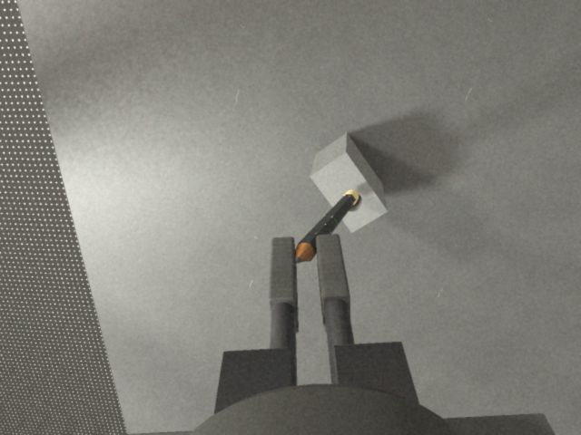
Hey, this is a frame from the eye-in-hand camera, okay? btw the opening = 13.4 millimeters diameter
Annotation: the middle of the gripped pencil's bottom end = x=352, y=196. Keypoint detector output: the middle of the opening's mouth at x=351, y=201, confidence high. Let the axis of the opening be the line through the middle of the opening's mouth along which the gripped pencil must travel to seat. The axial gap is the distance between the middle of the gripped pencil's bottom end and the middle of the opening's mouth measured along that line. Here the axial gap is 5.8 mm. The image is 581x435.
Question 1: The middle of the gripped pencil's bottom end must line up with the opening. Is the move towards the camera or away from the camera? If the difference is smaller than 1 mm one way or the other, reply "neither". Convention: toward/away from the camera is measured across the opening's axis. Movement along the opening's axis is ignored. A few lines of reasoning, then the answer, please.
Leading end at x=352, y=196, opening at x=351, y=201
Gap along the axis ≈ 5.8 mm
Pushed straight in, it lands at x=352, y=192
Its miss has a component of 9.1 px towards the camera
Scale that way ≈ 1.48 px/mm
Offset = 9.1 / 1.48 = 6.1 mm
Final answer: Away
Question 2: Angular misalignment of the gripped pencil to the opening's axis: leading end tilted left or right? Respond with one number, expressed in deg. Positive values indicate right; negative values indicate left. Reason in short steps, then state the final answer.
Leading end at x=352, y=196
50 mm back along its center line: x=337, y=213
If it were straight, that would be at x=352, y=231
The difference has a component of 14.5 px left
At about 1.99 px/mm, that's 14.5 / 1.99 = 7.3 mm
Its rear end leans asin(7.3 / 50) = 8° that way, so its leading end points right
Final answer: 8
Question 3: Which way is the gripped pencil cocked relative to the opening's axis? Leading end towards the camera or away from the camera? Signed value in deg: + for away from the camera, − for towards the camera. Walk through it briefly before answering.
Leading end at x=352, y=196
50 mm back along its center line: x=337, y=213
If it were straight, that would be at x=352, y=231
The difference has a component of 17.0 px towards the camera
At about 1.8 px/mm, that's 17.0 / 1.8 = 9.4 mm
Its rear end leans asin(9.4 / 50) = 11° that way, so its leading end points away from the camera
Final answer: 11
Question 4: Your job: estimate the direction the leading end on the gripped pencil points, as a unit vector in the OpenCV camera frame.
[0.27, -0.23, 0.93]
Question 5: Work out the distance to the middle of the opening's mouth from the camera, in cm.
27.3 cm
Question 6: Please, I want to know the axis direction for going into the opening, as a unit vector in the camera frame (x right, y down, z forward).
[0.12, -0.41, 0.90]
